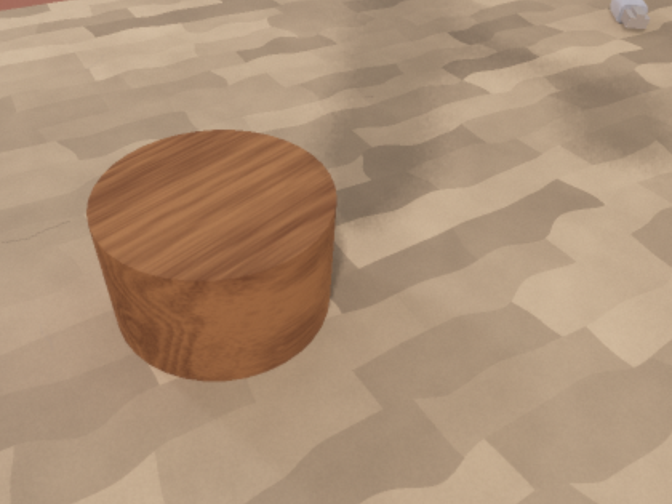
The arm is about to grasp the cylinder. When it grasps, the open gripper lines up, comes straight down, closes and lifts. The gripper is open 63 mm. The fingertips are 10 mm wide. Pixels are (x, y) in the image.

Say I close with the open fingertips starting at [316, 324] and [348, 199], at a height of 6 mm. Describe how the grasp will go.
A finger hits the cylinder on the way in.
